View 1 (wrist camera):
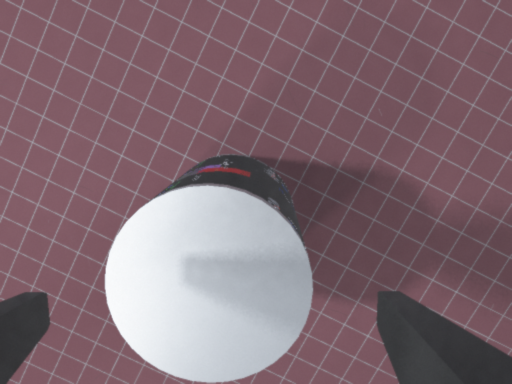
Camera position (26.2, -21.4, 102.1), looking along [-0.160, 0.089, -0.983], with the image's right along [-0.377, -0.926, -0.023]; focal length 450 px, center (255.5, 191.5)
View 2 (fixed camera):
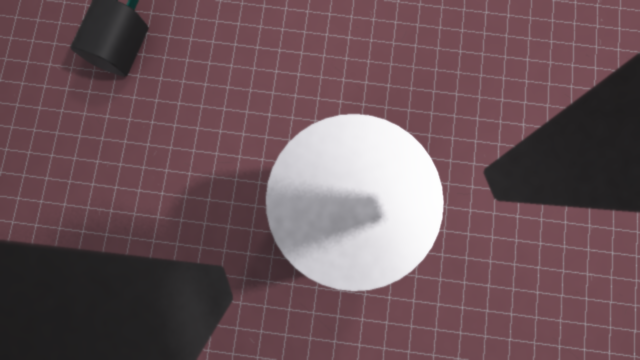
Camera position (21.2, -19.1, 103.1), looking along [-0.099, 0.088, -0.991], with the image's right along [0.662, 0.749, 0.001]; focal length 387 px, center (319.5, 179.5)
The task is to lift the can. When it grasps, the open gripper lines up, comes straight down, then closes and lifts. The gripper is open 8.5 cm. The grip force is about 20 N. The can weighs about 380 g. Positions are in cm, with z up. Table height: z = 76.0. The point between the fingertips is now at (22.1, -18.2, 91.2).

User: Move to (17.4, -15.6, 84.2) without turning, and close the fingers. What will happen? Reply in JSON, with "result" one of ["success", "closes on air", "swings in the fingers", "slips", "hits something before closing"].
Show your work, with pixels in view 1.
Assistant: Open fingertips: (122, 351) and (317, 351)
Their height above the table: 8.2 cm
Way in: clear.
The fingers overlap it by 2.8 cm from their tips.
They meet a corner or a slope.
That's too steep for friction to hold.
Answer: {"result": "slips"}
